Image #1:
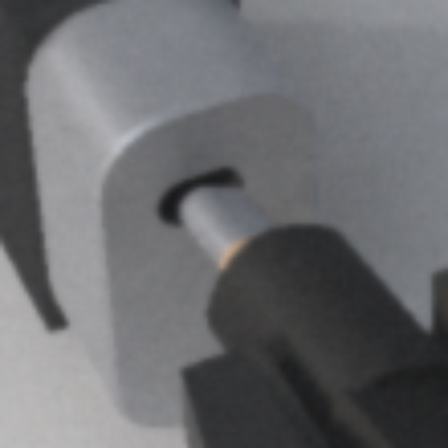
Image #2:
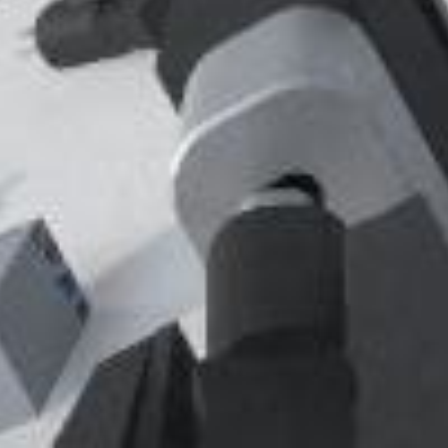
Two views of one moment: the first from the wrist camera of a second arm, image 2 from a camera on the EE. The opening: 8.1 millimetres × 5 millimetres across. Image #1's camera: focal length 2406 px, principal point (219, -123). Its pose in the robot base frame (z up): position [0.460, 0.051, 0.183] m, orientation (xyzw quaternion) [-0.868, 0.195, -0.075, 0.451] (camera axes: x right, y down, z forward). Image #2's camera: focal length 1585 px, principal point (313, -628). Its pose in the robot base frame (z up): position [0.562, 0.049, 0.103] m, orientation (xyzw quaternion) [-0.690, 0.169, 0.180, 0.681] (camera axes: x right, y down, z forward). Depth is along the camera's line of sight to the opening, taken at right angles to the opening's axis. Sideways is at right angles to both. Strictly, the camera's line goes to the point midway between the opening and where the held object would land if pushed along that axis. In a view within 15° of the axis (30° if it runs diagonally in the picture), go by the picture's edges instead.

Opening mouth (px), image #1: (200, 197)
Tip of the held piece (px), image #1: (212, 204)
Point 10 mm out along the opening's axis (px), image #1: (246, 267)
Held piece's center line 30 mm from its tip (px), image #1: (392, 424)
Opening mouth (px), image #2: (284, 207)
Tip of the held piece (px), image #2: (277, 210)
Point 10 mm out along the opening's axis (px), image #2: (280, 267)
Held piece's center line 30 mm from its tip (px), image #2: (293, 406)
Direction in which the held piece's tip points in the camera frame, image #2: [-0.07, 0.03, 1.00]
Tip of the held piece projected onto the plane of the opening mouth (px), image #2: (278, 195)
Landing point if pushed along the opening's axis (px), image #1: (200, 186)

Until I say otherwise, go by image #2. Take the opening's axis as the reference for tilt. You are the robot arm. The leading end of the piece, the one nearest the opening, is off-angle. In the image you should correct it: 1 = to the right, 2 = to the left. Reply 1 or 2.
1

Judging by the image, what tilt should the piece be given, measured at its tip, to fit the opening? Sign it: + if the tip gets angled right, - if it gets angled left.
4.3°

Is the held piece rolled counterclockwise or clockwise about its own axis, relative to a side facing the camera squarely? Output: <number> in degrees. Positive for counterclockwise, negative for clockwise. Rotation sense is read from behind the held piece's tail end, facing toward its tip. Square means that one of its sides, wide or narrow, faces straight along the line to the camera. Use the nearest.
-2.7

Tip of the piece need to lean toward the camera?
Yes

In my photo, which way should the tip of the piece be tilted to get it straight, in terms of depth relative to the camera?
Toward the camera

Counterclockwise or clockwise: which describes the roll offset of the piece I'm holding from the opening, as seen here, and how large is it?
Clockwise, 26.4°.

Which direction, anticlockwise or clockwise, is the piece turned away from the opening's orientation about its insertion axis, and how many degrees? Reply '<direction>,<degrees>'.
clockwise,26.4

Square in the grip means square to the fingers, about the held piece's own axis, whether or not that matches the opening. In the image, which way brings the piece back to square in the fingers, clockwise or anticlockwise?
anticlockwise

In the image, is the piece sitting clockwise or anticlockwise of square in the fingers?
clockwise

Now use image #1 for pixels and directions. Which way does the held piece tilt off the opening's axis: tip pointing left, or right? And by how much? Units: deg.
Left, 4.7 degrees

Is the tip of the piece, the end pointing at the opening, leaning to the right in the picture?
No
